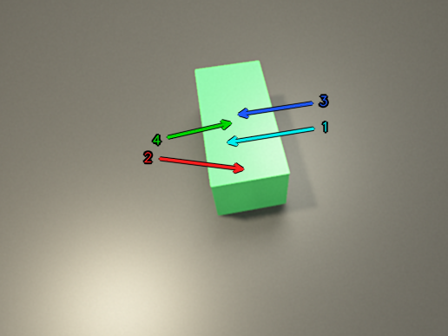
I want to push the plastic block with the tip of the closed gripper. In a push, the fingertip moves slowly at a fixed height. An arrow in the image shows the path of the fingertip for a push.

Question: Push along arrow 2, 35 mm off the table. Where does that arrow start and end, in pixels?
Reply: From [160, 158] to [242, 168]

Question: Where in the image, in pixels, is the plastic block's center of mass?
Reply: [239, 134]

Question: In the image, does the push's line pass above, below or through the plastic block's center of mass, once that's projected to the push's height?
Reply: Below it

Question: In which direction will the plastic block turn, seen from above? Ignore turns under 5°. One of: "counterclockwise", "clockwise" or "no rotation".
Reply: counterclockwise
